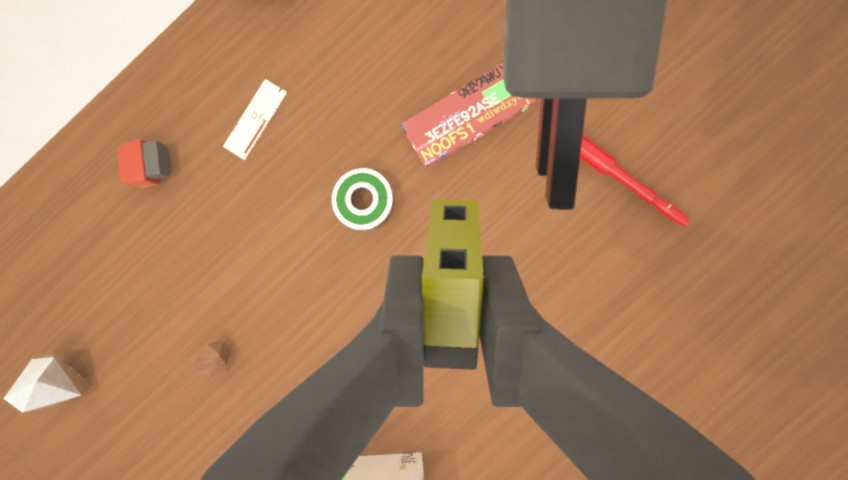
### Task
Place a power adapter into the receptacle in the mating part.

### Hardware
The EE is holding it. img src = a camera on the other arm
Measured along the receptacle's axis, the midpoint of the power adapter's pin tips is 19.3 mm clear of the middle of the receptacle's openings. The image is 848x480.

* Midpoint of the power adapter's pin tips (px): (551, 187)
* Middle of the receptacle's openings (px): (454, 233)
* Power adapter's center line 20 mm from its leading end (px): (562, 74)
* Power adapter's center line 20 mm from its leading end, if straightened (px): (567, 77)
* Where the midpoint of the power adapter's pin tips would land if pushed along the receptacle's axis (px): (539, 271)
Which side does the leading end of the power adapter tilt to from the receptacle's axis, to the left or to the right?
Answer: Right
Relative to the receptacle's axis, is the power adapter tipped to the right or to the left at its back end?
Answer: Left
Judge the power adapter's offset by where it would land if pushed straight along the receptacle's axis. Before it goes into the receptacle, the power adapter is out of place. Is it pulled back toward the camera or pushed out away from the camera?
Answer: Pulled back
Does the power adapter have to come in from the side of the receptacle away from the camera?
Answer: No
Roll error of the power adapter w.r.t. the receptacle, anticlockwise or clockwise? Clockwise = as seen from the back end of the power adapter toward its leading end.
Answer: Clockwise
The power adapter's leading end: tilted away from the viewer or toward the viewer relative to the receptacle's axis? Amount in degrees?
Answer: 9° toward
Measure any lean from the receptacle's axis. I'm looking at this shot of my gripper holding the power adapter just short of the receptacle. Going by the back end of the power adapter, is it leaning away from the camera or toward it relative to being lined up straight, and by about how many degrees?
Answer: Away from the camera, 9°
